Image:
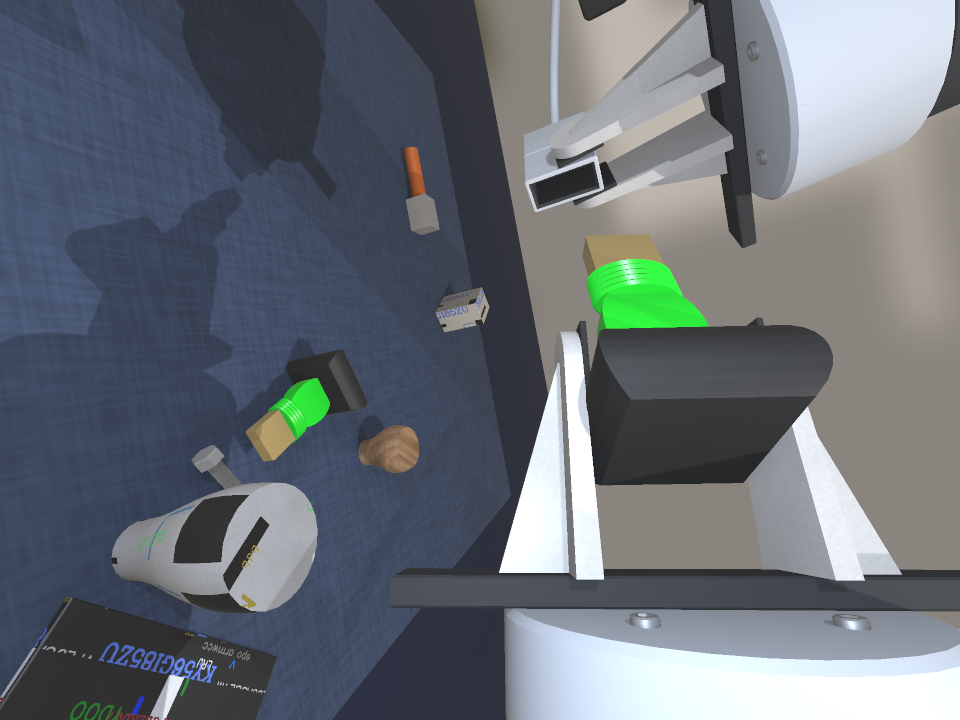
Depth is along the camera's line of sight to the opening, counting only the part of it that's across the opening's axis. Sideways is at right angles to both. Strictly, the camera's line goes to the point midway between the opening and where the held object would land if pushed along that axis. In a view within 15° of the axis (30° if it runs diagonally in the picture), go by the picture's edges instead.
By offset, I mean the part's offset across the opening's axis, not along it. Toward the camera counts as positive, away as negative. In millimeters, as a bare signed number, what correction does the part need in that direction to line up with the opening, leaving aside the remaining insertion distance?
10.4
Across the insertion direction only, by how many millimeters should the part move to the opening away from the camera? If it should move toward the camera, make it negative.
-10.4 mm
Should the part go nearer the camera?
Yes
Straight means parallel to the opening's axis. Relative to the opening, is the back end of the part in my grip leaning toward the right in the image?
Yes
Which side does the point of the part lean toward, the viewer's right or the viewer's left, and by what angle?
The viewer's left, 3°
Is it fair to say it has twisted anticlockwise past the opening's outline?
No
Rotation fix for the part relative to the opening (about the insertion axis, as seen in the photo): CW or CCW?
CCW
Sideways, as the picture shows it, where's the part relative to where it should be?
Too far right
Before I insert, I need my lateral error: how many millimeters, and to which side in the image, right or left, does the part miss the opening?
12.5 mm, right
